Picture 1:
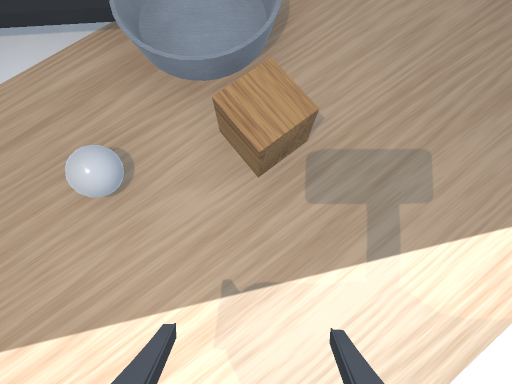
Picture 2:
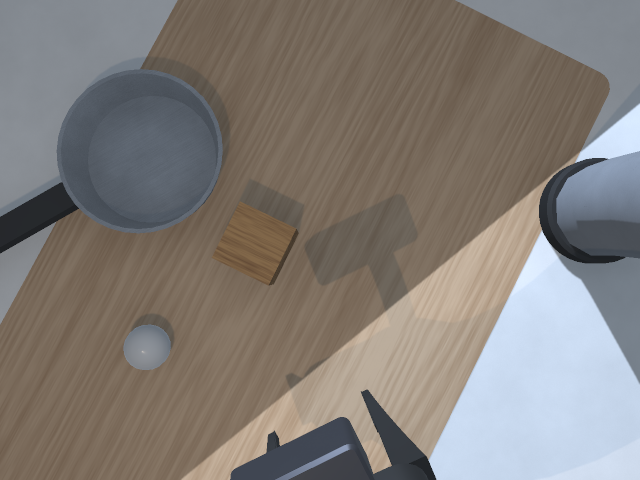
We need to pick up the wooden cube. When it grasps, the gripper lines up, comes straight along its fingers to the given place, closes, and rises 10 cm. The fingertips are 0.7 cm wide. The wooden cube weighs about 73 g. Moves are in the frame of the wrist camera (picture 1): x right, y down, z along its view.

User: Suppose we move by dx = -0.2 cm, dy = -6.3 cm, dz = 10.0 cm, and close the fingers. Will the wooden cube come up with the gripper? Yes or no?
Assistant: No

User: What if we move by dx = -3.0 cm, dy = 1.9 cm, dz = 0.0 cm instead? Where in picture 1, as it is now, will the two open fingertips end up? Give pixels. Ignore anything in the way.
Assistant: (106, 373) and (259, 378)

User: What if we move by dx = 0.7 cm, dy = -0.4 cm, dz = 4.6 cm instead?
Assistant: (209, 288) and (324, 292)

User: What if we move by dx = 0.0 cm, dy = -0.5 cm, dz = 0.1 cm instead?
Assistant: (177, 317) and (329, 322)

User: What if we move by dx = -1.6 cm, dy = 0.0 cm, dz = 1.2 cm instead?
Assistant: (148, 319) and (290, 324)
